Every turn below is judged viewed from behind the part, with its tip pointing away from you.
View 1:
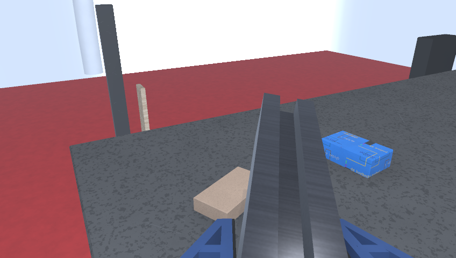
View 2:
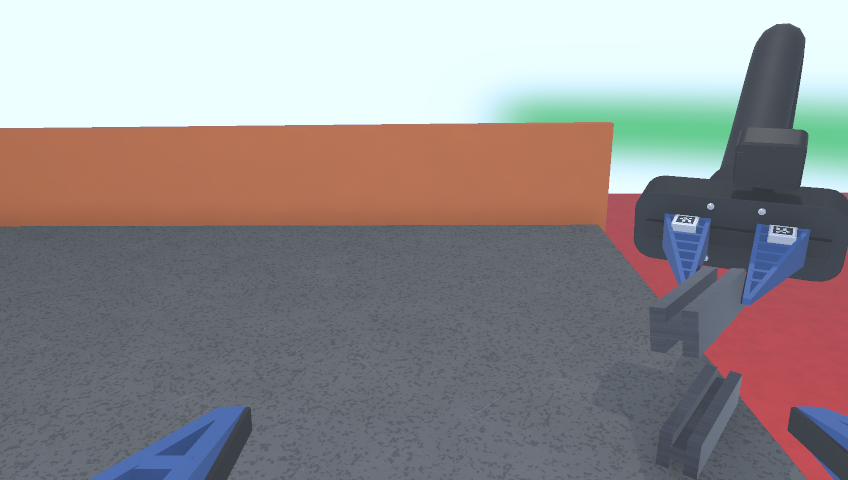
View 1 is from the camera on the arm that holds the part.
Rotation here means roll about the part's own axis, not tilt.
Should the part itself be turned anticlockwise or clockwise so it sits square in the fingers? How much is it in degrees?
Anticlockwise, 8°

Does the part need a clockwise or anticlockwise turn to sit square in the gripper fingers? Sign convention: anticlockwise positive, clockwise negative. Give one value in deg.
8
